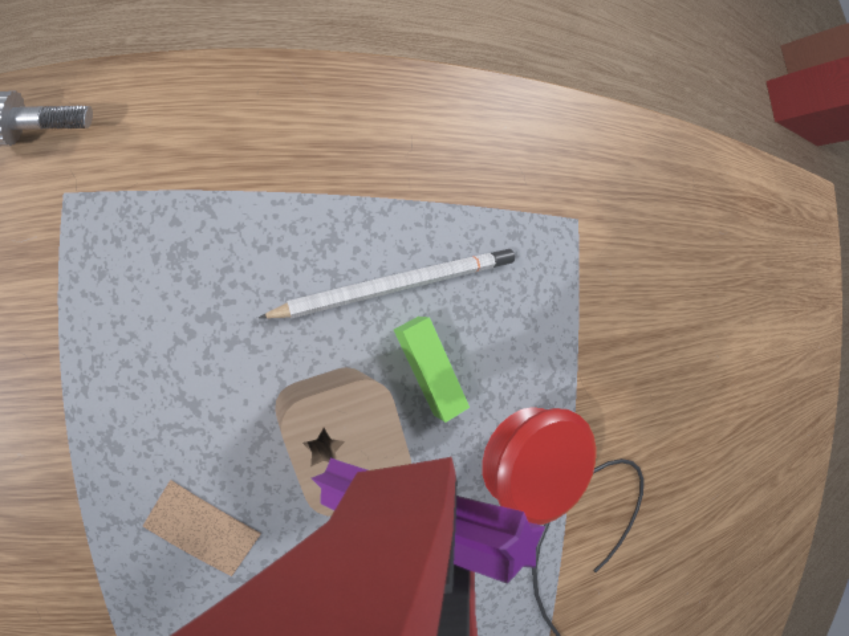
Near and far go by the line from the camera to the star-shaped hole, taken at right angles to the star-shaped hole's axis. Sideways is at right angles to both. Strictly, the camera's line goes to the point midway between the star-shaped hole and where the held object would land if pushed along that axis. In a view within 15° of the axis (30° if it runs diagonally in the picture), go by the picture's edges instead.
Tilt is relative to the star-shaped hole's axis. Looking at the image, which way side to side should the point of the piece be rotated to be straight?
Right
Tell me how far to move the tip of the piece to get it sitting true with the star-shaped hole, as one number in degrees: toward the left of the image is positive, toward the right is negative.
-20°
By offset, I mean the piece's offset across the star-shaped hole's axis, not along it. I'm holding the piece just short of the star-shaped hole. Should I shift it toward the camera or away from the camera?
I should shift it away from the camera.
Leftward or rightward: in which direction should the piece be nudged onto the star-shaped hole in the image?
Rightward
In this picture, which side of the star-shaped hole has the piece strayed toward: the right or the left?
It has strayed toward the left.
